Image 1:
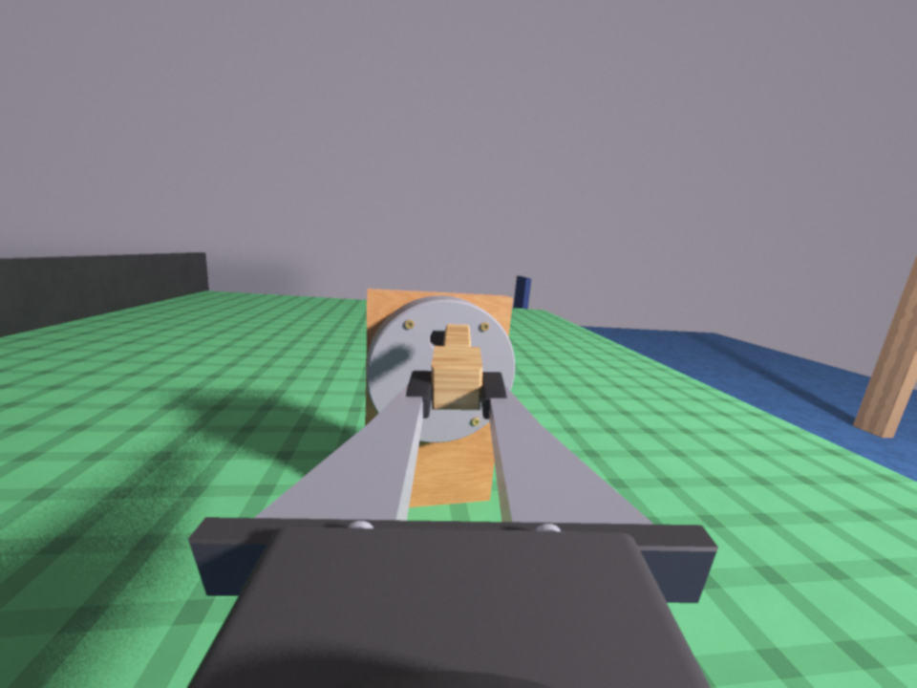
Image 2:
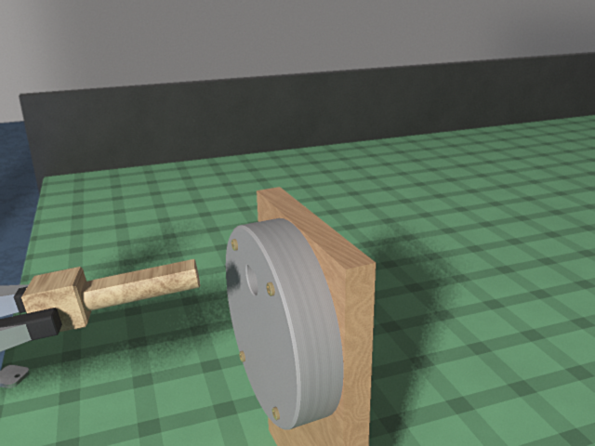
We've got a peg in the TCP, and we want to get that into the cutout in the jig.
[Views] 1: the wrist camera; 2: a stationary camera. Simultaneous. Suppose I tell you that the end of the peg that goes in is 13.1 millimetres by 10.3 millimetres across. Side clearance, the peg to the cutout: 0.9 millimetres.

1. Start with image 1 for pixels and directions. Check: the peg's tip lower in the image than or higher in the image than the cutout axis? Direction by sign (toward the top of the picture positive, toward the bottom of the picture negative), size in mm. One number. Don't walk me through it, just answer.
10
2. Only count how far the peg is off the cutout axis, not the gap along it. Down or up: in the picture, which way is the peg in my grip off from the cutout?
up
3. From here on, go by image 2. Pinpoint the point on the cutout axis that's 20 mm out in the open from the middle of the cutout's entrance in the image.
[207, 288]
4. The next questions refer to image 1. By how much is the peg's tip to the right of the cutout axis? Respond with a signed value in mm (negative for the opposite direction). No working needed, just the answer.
4
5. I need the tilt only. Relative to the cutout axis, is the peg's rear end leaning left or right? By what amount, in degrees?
13.2 degrees left
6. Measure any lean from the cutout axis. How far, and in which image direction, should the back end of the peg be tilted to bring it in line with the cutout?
13.2° to the right
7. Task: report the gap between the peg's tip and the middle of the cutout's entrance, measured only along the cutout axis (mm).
25
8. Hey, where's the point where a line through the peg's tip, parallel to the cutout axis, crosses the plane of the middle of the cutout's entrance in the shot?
[448, 321]
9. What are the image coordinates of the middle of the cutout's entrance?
[442, 338]
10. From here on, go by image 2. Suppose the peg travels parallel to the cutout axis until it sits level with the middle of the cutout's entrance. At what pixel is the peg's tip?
[252, 260]
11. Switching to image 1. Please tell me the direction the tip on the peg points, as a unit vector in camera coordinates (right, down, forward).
[0.00, -0.36, 0.93]
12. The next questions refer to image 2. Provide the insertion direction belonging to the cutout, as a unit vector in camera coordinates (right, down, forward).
[0.91, -0.18, 0.36]
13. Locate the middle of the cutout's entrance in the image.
[251, 278]
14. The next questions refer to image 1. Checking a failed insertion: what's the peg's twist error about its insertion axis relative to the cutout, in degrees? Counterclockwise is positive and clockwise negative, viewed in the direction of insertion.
4.2°
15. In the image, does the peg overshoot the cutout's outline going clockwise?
No.
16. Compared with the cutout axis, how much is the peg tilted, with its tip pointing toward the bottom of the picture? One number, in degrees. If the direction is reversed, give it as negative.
-5.5
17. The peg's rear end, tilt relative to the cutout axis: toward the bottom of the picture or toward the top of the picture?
Down
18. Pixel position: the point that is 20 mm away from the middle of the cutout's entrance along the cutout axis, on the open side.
[448, 347]
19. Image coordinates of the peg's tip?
[457, 330]
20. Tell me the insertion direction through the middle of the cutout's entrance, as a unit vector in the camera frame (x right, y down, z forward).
[-0.23, -0.26, 0.94]
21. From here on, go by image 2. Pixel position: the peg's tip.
[197, 271]
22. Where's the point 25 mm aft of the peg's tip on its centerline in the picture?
[136, 284]
